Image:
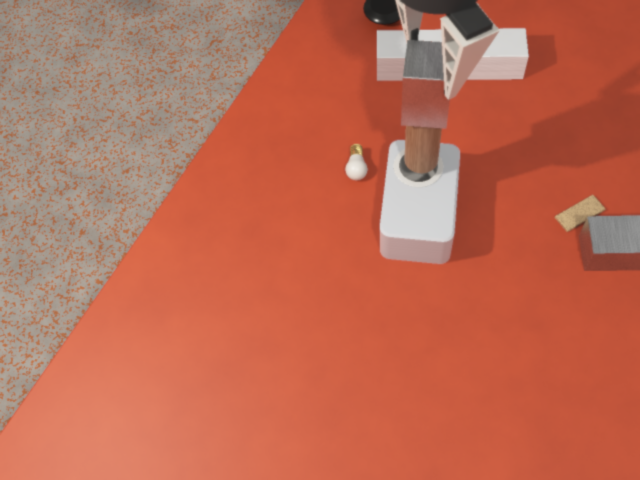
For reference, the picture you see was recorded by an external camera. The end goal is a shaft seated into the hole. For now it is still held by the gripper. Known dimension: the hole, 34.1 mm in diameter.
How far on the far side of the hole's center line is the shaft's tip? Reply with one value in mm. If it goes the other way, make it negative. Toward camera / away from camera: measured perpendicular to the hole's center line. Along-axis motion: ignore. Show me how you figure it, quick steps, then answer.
Tip at (421, 158), hole at (418, 165)
Gap along the axis ≈ 9.6 mm
Pushed straight in, it lands at (420, 164)
Its miss has a component of 0.8 px further from the camera
Scale that way ≈ 0.96 px/mm
Offset = 0.8 / 0.96 = 0.8 mm
So: 0.8
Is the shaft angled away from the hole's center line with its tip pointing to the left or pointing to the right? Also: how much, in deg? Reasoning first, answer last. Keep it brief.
Tip at (421, 158)
50 mm back along its center line: (424, 125)
If it were straight, that would be at (424, 125)
The difference has a component of 0.0 px to the left
At about 1.24 px/mm, that's 0.0 / 1.24 = 0.0 mm
Its back end leans asin(0.0 / 50) = 0° that way
So: 0 degrees
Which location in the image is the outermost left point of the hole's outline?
(399, 164)
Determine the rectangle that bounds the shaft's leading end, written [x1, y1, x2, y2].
[404, 144, 438, 173]
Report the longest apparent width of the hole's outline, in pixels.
39 px
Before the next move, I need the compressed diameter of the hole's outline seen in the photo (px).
33 px
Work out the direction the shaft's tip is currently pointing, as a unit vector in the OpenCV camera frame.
[0.07, 0.46, 0.88]
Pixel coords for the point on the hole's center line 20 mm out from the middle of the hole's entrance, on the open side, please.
(419, 152)
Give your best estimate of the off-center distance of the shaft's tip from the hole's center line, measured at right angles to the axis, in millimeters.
2.2 mm
